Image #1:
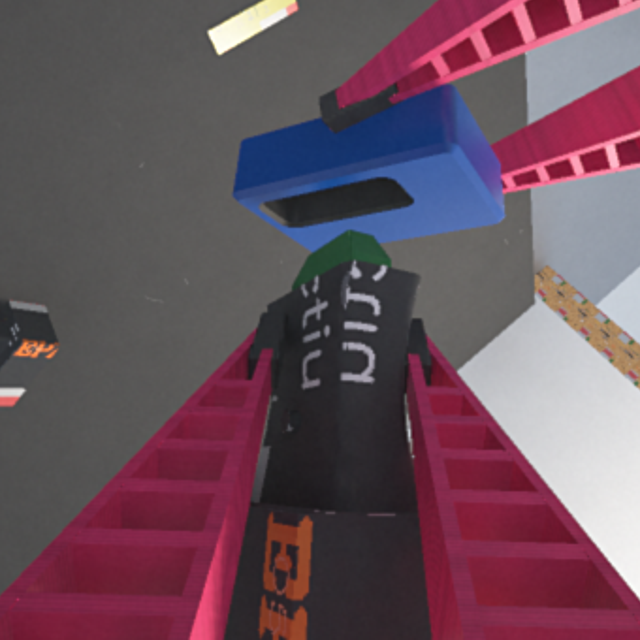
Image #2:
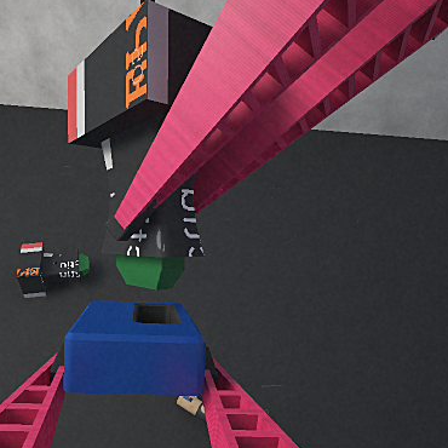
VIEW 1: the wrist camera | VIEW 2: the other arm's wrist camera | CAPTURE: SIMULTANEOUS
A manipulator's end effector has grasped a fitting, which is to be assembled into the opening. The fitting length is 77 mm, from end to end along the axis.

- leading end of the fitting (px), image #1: (339, 246)
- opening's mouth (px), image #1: (334, 204)
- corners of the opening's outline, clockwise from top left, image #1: (258, 205), (388, 177), (413, 203), (290, 227)
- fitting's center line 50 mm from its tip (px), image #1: (327, 491)
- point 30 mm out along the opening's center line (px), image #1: (326, 333)
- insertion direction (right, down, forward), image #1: [0.04, -0.88, 0.47]
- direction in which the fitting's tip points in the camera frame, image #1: [0.03, -0.89, 0.45]
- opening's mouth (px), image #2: (155, 312)
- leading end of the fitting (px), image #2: (147, 286)
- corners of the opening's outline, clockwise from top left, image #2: (136, 303), (170, 304), (179, 323), (135, 322)
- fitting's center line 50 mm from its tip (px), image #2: (148, 142)
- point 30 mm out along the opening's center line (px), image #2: (158, 227)
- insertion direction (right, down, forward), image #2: [-0.03, 1.00, 0.08]
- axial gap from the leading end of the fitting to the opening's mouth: 9.2 mm
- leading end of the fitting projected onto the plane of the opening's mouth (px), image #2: (146, 311)
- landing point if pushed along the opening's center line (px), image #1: (341, 210)
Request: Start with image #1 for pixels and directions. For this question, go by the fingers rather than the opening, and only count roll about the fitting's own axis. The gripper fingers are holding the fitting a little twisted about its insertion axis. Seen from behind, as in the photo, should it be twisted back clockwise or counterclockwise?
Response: Counterclockwise
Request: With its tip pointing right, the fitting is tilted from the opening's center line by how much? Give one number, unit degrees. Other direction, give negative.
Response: -0.5
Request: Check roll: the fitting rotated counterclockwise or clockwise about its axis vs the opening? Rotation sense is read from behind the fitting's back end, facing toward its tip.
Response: counterclockwise
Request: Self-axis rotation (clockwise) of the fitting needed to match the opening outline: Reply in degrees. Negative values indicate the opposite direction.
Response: 32.0
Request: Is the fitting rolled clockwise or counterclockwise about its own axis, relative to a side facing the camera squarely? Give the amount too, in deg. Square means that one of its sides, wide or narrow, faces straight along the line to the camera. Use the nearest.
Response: clockwise, 27.8°
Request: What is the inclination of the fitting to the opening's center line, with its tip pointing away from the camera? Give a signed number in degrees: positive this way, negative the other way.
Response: -1.6
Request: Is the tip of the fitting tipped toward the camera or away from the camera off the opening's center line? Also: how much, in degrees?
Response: toward, 1.6°
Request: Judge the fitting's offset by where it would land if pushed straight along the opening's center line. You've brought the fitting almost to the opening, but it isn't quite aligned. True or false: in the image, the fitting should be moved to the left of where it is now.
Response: True
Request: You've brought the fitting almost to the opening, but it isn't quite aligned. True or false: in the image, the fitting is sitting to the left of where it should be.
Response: False
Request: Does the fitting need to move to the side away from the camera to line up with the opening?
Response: No
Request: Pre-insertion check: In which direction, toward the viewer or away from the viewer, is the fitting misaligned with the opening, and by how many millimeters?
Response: Away from the viewer, 2.6 mm
